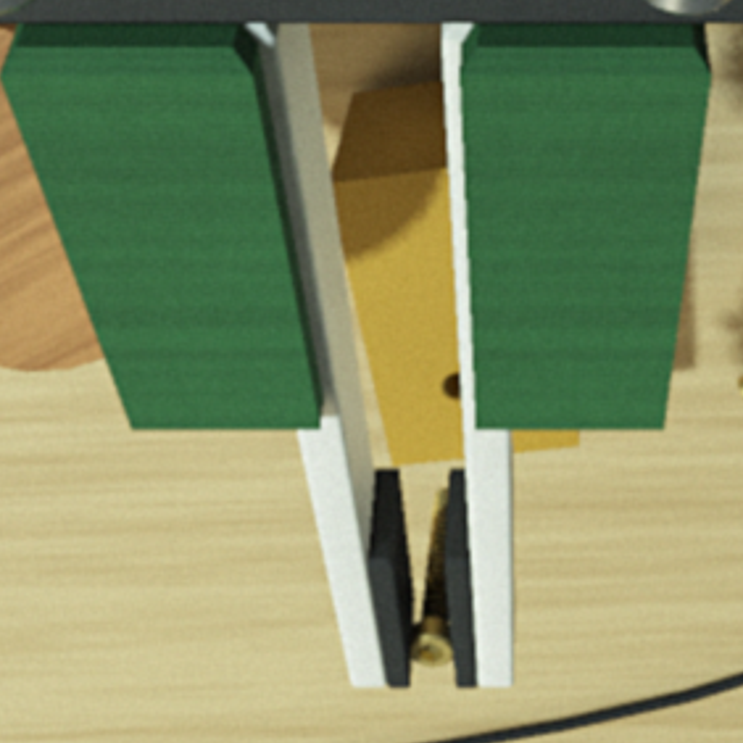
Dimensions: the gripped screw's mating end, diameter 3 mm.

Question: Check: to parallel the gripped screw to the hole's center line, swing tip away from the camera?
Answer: Yes

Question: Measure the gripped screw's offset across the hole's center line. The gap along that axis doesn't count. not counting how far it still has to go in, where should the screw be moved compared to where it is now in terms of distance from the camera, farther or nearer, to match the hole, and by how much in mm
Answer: farther, 5.0 mm

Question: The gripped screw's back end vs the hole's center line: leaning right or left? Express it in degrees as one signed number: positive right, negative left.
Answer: -1

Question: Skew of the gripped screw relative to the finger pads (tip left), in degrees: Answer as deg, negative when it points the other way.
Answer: -1

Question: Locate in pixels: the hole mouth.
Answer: (458, 387)

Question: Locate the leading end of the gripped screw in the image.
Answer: (447, 496)

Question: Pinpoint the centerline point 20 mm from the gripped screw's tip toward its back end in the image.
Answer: (434, 623)

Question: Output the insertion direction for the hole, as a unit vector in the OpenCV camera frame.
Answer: [0.00, -0.66, 0.75]

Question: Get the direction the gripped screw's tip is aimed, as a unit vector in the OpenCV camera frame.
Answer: [0.03, -0.70, 0.71]

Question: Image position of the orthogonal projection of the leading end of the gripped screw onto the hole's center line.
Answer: (447, 532)

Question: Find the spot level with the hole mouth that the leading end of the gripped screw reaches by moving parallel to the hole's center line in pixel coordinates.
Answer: (458, 353)

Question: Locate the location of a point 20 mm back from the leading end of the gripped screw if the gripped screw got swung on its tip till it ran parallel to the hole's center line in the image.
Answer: (438, 613)
